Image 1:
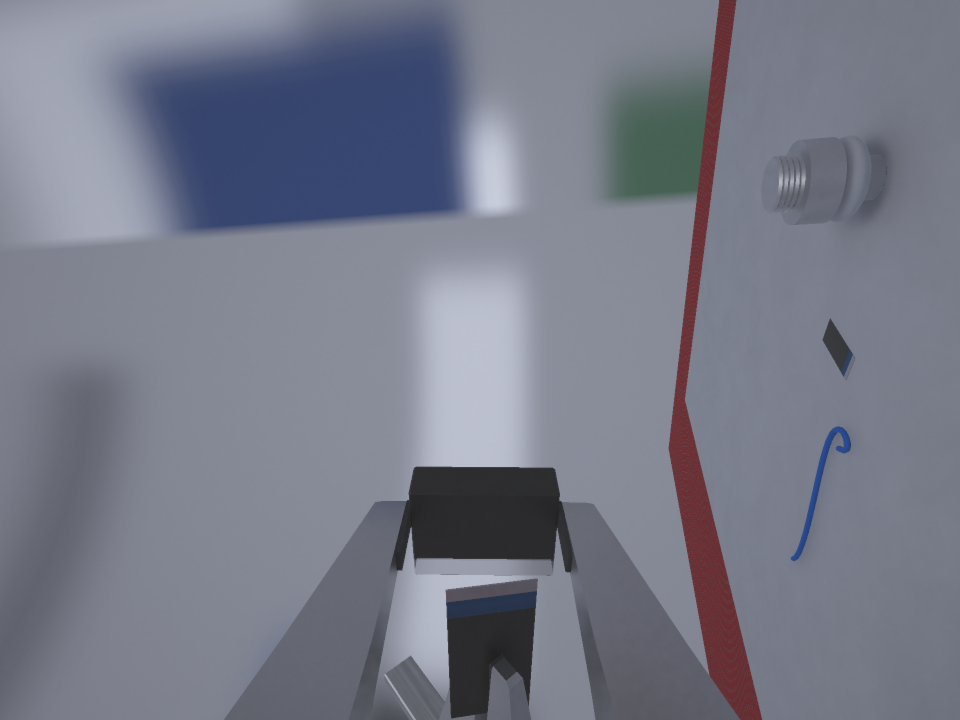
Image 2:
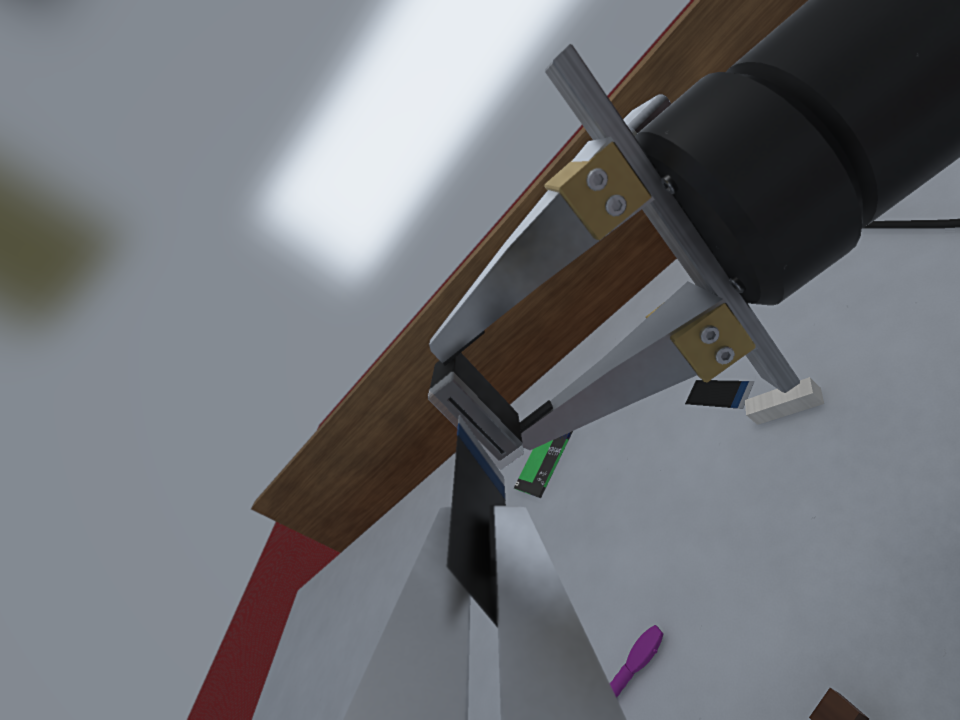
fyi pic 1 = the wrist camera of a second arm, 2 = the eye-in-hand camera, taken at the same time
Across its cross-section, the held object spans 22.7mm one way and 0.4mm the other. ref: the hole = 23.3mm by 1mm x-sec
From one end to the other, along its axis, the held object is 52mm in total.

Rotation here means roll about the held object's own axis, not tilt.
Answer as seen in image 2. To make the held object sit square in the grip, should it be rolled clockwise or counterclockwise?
Clockwise
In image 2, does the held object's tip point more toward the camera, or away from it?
Away
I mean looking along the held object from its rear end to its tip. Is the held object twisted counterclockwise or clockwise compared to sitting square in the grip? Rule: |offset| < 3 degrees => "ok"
Counterclockwise
